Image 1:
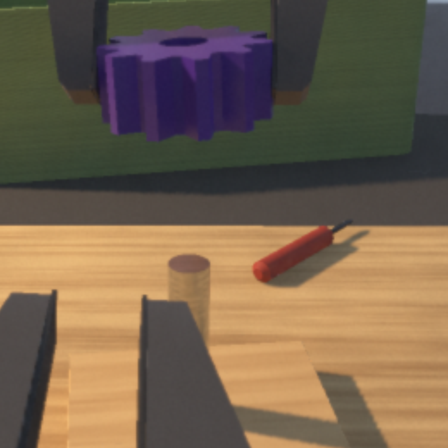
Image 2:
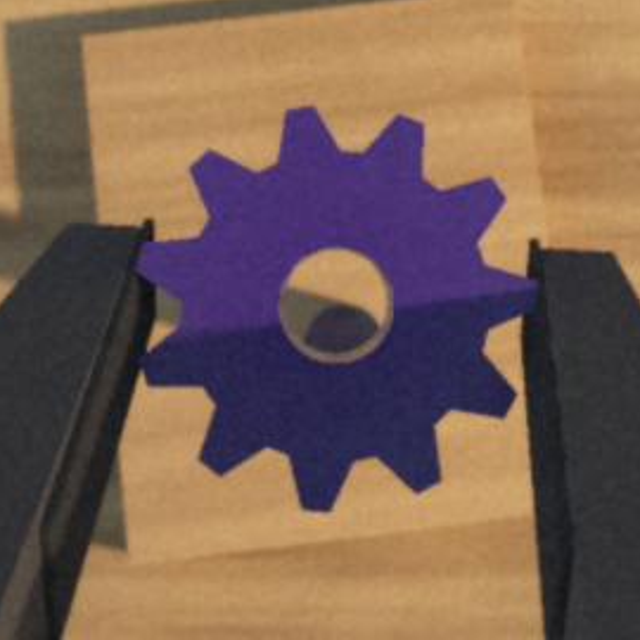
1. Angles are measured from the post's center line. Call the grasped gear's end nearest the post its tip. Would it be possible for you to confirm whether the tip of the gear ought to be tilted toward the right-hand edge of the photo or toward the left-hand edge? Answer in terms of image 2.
It ought to be tilted toward the right-hand edge.
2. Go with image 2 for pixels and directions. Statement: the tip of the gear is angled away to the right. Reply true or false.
false
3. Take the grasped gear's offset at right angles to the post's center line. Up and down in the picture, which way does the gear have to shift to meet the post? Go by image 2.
Down
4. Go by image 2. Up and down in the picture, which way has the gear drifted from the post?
Up
